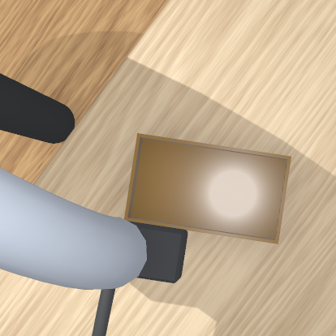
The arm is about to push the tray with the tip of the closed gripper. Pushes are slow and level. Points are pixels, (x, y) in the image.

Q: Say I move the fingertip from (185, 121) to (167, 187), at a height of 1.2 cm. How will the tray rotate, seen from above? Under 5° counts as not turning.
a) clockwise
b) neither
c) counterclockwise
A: c
